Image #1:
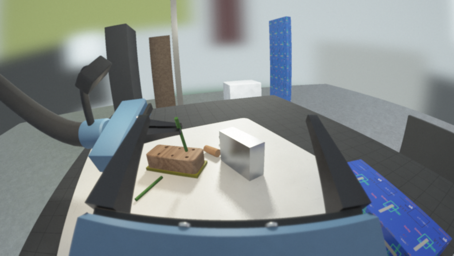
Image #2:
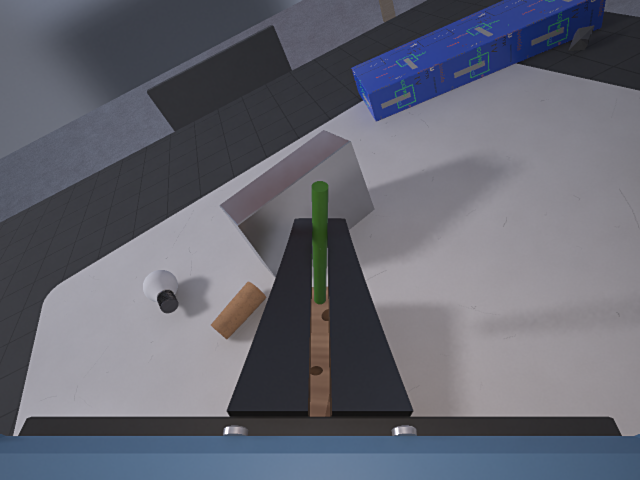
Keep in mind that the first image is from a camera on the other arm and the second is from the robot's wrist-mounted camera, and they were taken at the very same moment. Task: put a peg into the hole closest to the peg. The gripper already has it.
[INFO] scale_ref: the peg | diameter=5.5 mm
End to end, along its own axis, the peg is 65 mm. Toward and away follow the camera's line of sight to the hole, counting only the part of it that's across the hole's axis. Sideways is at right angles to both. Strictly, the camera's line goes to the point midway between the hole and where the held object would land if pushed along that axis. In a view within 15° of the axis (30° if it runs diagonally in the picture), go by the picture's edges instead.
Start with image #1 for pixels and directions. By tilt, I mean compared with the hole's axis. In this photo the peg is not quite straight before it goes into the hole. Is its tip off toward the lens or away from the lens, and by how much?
Away from the lens, 19.1°

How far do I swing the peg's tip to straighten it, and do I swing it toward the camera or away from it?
19.1°, toward the camera

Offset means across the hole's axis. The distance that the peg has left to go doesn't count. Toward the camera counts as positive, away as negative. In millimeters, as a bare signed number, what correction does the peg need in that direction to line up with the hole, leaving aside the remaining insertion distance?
-0.7

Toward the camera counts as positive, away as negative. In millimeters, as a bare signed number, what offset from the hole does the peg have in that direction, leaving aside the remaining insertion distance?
0.7

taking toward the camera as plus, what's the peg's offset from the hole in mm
+0.7 mm

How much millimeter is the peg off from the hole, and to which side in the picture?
0.9 mm to the right

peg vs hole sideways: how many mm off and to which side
0.9 mm, right

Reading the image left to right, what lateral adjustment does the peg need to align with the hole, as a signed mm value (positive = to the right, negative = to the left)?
-0.9 mm

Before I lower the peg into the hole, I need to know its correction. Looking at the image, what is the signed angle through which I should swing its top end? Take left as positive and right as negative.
-7.7°

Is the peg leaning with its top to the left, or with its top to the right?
Top to the left

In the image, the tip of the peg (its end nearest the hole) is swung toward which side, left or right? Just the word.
right
